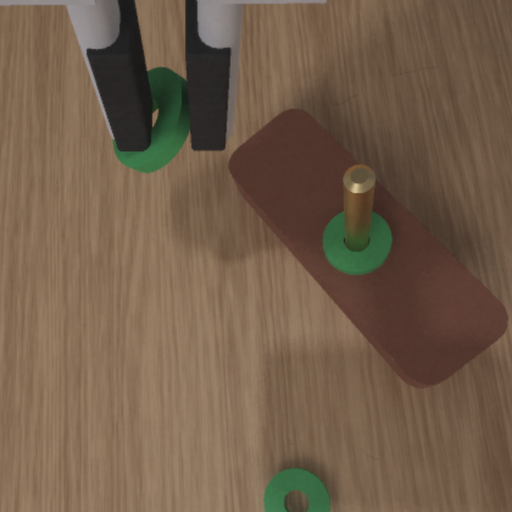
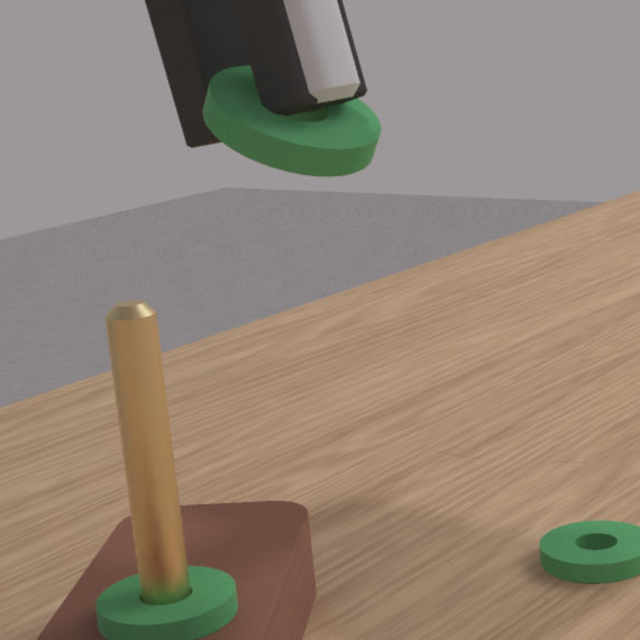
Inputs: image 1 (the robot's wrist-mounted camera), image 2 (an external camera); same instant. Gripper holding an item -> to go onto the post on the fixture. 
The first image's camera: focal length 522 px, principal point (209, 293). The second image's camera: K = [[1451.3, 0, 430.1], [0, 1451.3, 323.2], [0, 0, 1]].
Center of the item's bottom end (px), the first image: (158, 124)
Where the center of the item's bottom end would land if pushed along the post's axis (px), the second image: (308, 339)
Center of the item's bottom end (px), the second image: (288, 134)
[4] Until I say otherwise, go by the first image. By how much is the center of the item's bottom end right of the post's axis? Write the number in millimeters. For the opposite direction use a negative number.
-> -42.1
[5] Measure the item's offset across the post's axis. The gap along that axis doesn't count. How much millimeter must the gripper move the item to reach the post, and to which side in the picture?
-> 42.1 mm to the right
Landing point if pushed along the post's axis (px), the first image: (193, 178)
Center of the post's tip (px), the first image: (359, 175)
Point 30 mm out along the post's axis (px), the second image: (105, 114)
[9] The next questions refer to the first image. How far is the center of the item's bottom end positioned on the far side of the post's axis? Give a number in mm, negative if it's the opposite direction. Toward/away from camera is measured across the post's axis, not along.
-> 15.3
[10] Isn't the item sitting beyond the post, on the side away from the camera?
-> Yes
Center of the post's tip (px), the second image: (129, 303)
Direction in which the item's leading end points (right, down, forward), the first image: [0.66, 0.17, 0.73]
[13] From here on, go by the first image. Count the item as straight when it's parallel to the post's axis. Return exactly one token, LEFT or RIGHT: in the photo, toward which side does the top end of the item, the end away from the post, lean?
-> LEFT
